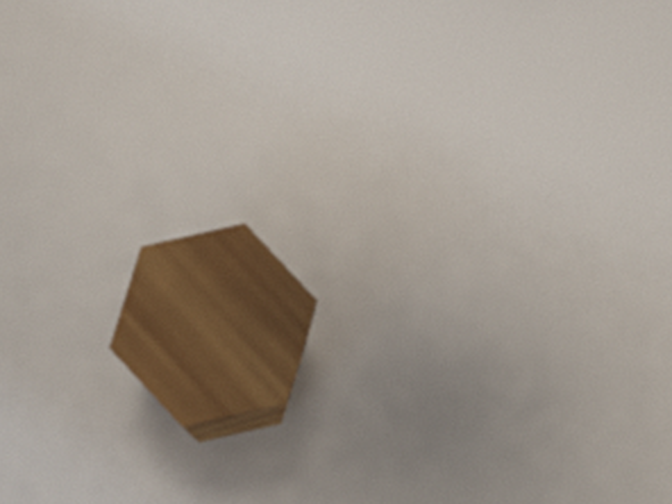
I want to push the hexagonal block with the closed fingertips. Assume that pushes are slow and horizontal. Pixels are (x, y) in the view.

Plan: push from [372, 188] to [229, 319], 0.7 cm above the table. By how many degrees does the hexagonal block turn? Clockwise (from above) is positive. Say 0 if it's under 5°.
-19
